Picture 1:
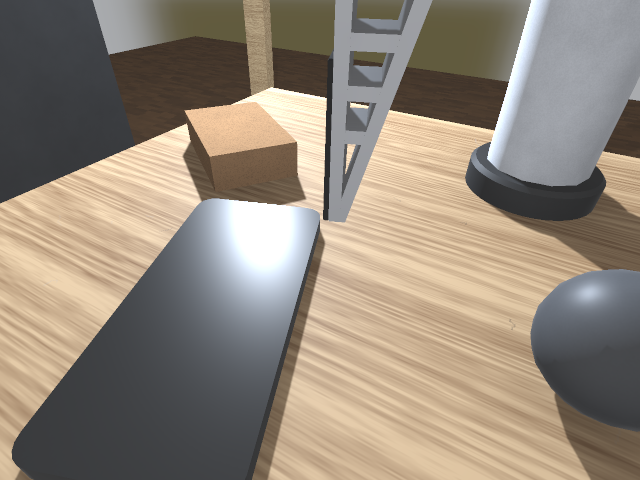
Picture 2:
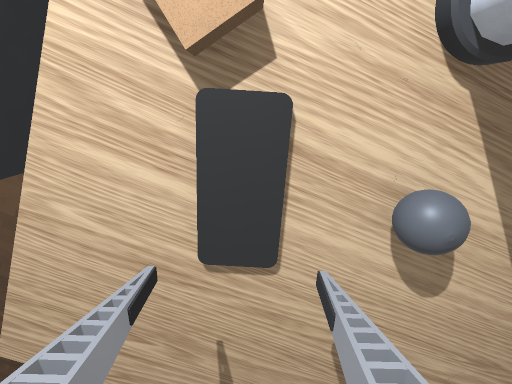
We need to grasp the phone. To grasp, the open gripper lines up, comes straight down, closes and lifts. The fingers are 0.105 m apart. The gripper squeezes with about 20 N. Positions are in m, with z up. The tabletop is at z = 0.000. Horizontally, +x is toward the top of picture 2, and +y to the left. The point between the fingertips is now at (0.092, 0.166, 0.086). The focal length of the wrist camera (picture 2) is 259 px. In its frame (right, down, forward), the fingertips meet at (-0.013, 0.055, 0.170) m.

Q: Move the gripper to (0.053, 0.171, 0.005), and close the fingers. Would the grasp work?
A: Yes.

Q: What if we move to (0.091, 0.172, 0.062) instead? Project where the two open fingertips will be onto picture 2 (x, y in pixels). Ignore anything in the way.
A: (161, 254) and (301, 258)

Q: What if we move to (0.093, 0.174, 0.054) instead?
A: (162, 246) and (297, 250)
